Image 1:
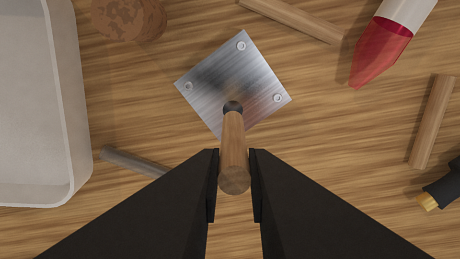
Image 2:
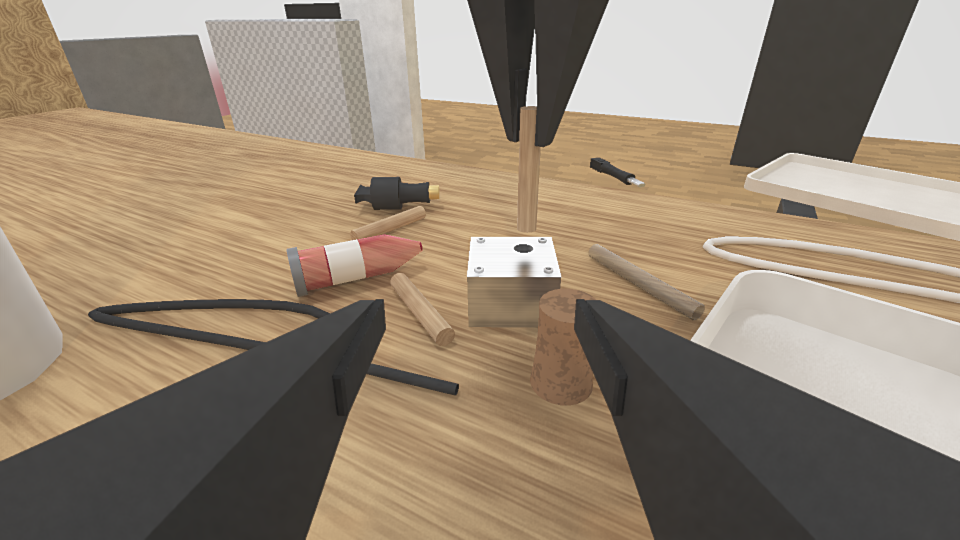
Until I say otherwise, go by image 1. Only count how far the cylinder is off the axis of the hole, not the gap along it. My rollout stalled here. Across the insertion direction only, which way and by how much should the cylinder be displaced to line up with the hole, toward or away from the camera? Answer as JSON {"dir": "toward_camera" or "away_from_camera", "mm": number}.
{"dir": "toward_camera", "mm": 2.4}
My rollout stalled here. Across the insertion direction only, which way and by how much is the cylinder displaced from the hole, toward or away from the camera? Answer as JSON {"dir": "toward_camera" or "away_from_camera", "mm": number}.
{"dir": "away_from_camera", "mm": 2.4}
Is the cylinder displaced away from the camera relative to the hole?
Yes
